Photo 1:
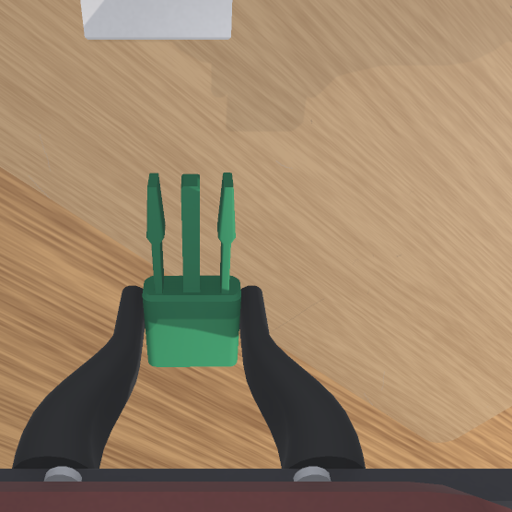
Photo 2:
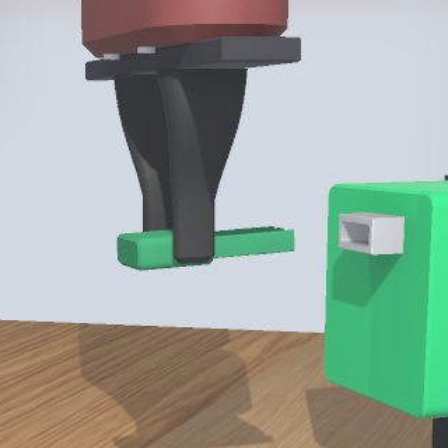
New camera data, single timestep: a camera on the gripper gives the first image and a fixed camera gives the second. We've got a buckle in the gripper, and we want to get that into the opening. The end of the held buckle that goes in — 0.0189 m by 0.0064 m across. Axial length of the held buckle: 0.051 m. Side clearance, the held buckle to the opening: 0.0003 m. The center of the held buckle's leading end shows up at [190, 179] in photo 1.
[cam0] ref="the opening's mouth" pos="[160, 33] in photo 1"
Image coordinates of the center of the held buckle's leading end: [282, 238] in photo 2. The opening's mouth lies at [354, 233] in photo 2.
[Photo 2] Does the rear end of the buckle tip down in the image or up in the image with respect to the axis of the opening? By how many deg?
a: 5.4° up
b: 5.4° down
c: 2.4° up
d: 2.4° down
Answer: d
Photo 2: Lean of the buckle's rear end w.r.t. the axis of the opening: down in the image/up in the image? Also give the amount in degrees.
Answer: Down, 2.4°
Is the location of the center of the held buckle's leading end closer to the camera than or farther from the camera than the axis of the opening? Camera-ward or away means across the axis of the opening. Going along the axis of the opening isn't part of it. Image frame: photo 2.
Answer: Closer
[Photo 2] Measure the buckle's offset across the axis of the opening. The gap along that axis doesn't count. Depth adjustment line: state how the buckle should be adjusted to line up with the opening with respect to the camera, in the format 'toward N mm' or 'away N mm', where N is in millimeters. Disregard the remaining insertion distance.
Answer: away 5 mm
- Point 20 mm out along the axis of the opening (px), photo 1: [164, 145]
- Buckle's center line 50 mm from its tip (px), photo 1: [192, 354]
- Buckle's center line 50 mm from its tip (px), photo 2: [129, 252]
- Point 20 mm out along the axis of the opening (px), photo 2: [297, 236]
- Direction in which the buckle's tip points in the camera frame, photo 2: [0.95, -0.13, 0.27]
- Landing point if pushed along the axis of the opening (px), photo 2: [362, 235]
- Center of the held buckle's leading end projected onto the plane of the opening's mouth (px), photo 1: [189, 33]
